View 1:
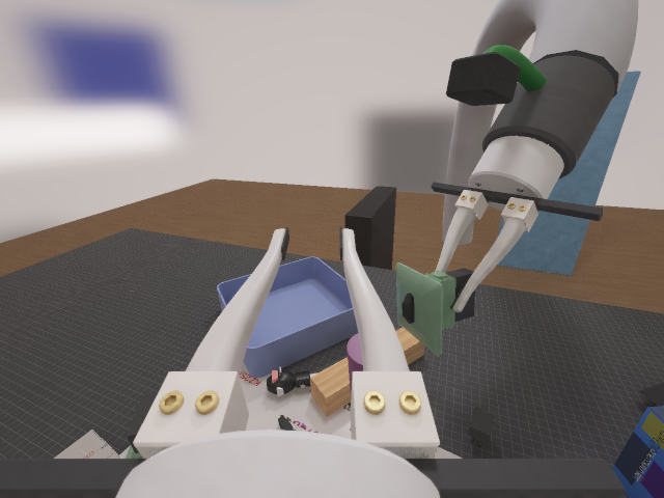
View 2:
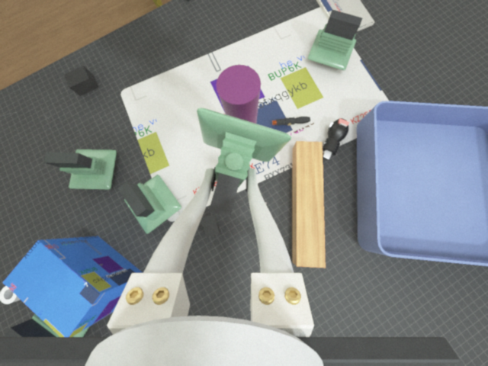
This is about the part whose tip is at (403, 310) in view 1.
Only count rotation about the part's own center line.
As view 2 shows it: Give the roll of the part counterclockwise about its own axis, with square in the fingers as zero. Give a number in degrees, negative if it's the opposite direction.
-7
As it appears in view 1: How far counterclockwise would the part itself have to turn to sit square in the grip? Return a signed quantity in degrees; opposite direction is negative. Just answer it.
-7
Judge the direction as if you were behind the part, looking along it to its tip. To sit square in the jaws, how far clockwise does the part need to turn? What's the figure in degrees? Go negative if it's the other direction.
-7
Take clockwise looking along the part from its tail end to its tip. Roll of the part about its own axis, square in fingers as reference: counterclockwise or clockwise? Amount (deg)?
clockwise, 7°
